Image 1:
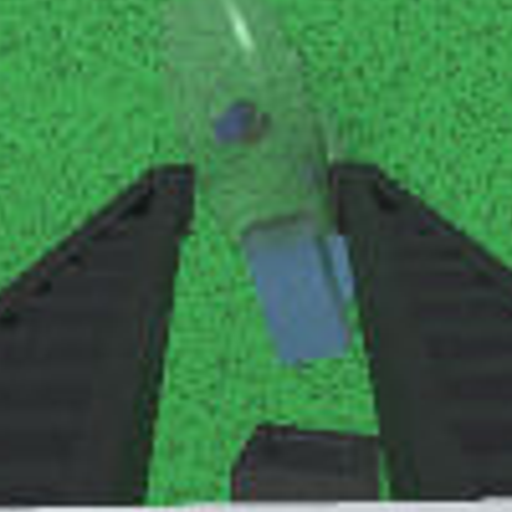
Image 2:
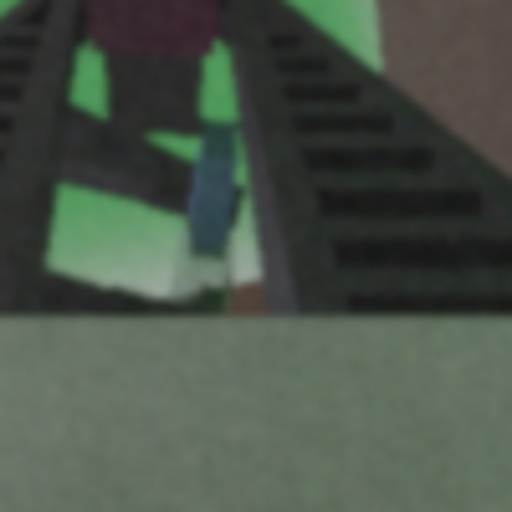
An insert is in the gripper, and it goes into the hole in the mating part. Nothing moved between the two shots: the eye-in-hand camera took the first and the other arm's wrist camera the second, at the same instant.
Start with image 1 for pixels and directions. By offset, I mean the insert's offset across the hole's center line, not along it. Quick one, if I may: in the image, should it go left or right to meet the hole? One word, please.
left
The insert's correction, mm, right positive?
-1 mm
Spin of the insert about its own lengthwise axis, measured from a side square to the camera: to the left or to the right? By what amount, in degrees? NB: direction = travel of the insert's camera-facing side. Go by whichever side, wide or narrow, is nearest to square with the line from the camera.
Can't tell exactly from this view: probably between 26.0° left and 8.0° right. I'd look again from closer, or from another side.
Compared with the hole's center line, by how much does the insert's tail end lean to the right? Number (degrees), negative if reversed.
-16.3
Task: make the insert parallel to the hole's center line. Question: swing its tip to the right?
No
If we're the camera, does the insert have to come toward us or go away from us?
toward us
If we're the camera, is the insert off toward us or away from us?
away from us
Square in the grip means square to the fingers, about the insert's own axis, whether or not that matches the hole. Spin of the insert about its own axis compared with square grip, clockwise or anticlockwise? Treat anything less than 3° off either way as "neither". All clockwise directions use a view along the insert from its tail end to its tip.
Clockwise
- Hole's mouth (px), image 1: (308, 448)
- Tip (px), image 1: (317, 351)
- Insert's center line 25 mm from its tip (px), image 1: (266, 185)
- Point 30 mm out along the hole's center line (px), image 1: (308, 233)
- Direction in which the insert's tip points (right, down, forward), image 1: [0.29, 0.93, 0.23]
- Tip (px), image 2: (219, 137)
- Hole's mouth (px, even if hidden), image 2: (156, 90)
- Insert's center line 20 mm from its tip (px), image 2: (207, 239)
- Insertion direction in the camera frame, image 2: [-0.02, -0.72, -0.69]
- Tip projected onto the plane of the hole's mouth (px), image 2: (221, 94)
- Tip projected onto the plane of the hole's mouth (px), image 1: (317, 418)
